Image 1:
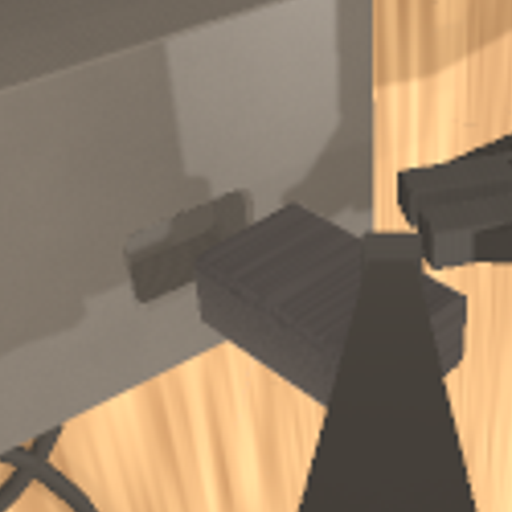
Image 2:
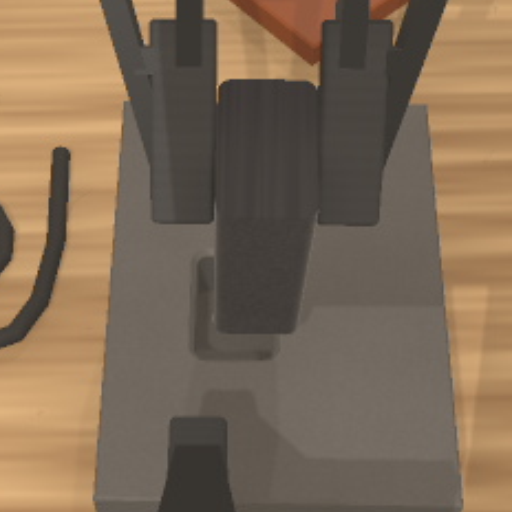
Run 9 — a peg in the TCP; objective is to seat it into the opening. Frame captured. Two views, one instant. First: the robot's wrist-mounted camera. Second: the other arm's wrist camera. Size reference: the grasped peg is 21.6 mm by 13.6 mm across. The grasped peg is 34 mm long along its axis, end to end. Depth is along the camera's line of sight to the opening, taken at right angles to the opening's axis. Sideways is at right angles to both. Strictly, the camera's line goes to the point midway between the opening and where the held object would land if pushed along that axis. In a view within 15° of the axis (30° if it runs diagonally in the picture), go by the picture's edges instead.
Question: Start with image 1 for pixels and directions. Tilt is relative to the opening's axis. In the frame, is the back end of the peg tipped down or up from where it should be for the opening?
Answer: up
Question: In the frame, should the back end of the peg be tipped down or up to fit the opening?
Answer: down
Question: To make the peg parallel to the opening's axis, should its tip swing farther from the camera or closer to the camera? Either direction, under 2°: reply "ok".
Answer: Farther
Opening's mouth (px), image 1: (193, 249)
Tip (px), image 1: (252, 262)
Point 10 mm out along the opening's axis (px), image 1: (228, 279)
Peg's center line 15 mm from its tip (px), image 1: (320, 305)
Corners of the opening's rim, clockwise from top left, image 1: (127, 240), (246, 189), (253, 257), (140, 310)
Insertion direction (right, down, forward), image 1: [-0.64, -0.49, 0.59]
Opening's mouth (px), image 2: (234, 303)
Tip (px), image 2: (256, 274)
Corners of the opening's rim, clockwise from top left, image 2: (197, 252), (274, 253), (274, 357), (193, 355)
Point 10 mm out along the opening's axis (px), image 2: (236, 268)
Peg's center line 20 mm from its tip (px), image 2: (262, 205)
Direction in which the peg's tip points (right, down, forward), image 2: [0.02, 0.32, 0.95]
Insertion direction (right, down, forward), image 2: [0.02, 0.43, 0.90]
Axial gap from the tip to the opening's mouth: 12.6 mm
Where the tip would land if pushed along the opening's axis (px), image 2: (253, 317)
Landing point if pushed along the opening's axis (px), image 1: (207, 226)
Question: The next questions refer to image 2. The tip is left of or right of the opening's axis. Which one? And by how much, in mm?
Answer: 3.3 mm right
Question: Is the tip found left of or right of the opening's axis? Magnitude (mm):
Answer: 3.3 mm right
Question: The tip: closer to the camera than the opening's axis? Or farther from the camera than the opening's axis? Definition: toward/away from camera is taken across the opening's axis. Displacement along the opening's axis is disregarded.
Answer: Closer
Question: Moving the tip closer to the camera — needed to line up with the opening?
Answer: No
